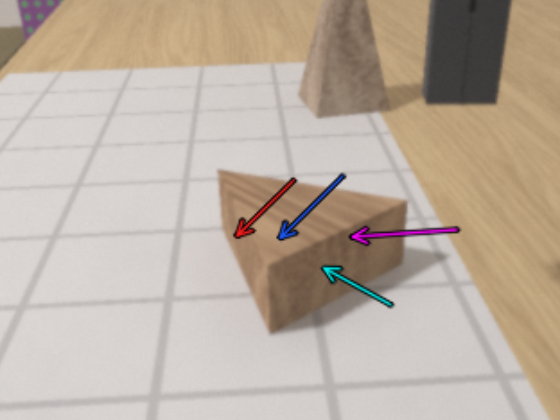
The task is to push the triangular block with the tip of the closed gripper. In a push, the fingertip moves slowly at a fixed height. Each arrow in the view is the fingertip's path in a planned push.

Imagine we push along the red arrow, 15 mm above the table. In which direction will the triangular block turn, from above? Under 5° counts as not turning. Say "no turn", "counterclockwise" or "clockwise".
counterclockwise
